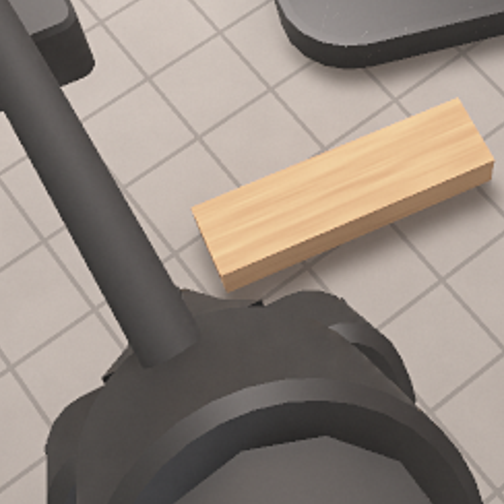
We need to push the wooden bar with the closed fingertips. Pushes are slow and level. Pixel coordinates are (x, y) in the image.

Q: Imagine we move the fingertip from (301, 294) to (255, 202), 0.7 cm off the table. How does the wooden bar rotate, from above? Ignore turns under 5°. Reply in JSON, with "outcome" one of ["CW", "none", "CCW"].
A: {"outcome": "CW"}
